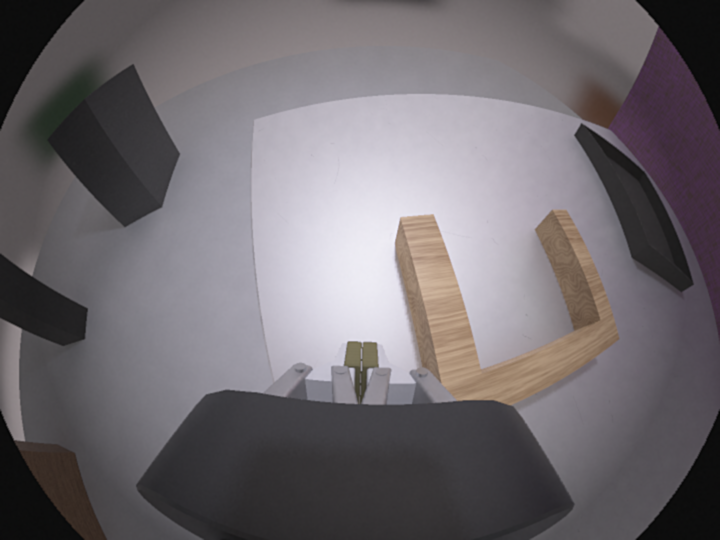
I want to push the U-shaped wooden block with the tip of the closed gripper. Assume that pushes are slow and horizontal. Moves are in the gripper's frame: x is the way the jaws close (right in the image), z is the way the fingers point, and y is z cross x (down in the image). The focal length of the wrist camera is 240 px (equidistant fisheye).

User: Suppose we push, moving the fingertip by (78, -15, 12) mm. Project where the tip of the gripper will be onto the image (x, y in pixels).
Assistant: (502, 324)

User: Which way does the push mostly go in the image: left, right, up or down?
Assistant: right

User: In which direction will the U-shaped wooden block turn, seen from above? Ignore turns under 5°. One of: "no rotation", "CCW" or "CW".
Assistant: no rotation
